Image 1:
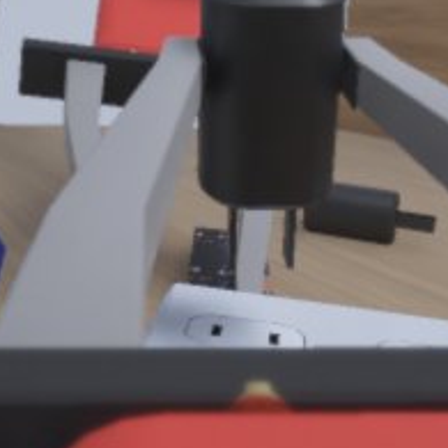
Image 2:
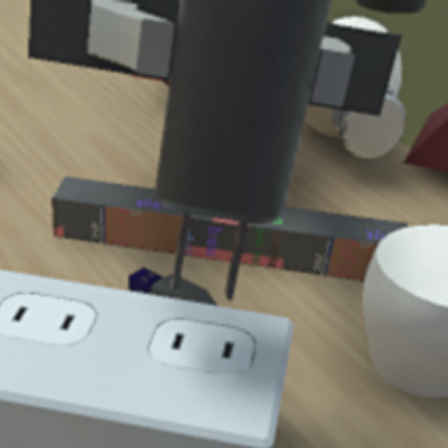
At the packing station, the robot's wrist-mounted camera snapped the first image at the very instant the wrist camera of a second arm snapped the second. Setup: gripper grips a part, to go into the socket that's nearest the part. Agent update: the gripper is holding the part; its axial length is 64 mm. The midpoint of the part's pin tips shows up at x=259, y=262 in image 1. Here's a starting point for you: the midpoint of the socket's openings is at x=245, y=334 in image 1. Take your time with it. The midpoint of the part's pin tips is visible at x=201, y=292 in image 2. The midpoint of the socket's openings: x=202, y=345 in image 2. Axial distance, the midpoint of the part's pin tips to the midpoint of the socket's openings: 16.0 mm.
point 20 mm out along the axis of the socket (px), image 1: x=253, y=245
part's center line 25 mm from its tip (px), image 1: x=264, y=159
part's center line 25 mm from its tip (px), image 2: x=222, y=178
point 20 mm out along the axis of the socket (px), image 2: x=211, y=273
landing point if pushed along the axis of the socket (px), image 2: x=195, y=349
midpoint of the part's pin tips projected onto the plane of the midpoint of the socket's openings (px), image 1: x=252, y=332
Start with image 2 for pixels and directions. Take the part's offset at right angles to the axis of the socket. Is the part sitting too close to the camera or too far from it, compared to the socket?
Too close
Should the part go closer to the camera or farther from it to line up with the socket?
Farther
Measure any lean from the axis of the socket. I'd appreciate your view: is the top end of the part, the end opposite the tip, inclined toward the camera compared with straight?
No
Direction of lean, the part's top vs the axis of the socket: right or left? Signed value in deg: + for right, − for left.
4
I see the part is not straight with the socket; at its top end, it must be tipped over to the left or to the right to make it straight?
It must be tipped to the left.
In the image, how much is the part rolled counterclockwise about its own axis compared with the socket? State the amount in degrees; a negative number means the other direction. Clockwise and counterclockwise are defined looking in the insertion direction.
11
